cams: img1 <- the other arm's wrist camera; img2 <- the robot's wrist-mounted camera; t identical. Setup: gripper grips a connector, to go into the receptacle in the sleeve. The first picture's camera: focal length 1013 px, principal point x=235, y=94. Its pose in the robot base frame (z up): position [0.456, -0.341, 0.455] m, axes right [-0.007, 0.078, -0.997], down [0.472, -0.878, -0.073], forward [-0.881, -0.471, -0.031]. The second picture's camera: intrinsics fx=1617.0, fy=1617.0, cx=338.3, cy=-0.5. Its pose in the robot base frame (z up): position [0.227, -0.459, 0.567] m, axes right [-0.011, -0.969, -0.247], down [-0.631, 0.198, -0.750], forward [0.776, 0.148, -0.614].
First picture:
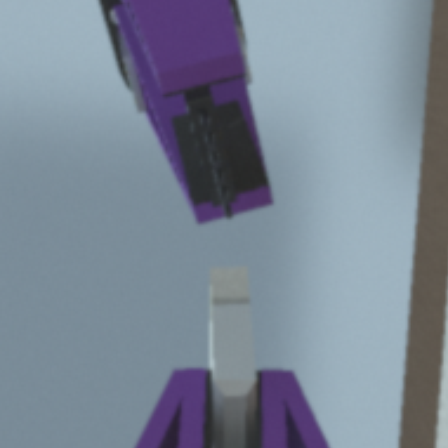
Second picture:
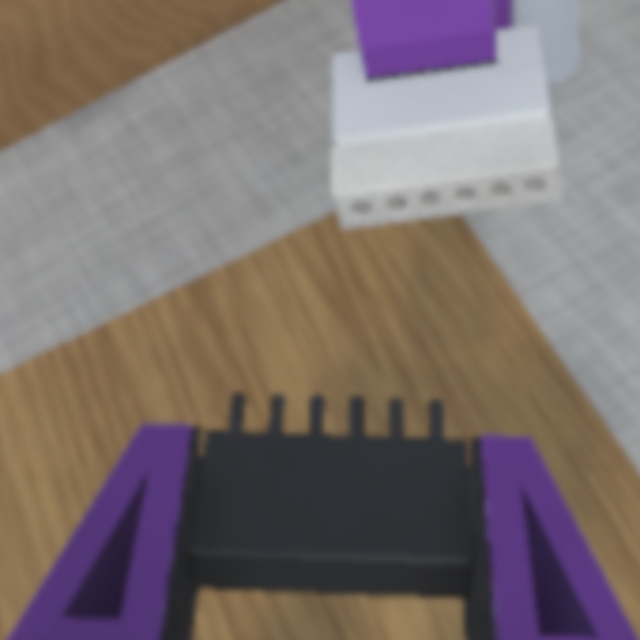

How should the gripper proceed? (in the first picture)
Swing the connector's tail end 8 degrees to the right, pivoting on its leading end. Roll it 12 degrees anticlockwise, as seen from its tail end. Move the connector 11 mm further from the camera. Then guide it straight in.
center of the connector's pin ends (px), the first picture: x=219, y=173
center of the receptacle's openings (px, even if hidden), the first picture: x=227, y=326
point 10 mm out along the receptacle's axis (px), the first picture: x=225, y=283
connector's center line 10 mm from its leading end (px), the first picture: x=209, y=142
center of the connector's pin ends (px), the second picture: x=337, y=400
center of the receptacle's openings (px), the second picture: x=448, y=198
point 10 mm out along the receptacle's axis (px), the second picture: x=453, y=271
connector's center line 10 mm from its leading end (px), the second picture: x=334, y=484
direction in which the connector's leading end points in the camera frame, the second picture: [0.02, -0.48, 0.88]
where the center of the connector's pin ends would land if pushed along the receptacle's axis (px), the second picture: x=337, y=208
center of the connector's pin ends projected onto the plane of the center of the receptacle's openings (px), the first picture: x=223, y=266
